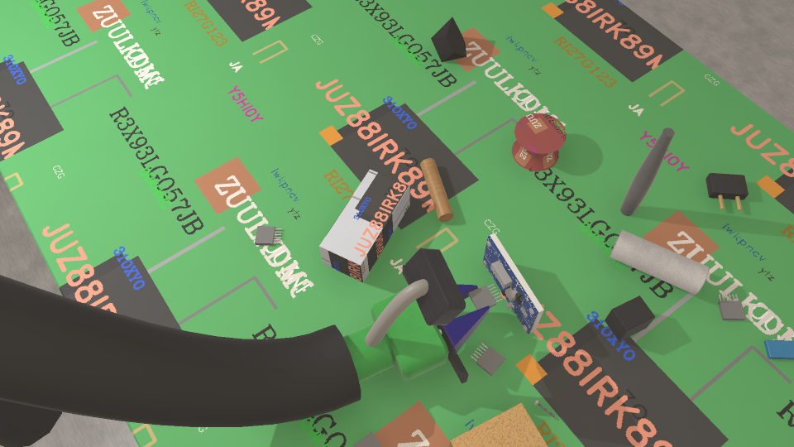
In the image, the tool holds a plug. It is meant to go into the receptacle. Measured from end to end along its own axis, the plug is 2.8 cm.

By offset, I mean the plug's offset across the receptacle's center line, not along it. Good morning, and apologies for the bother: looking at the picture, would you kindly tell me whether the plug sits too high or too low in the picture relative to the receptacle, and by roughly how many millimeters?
Too low, by 14.2 mm
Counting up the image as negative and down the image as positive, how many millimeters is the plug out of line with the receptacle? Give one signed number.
+14.2 mm
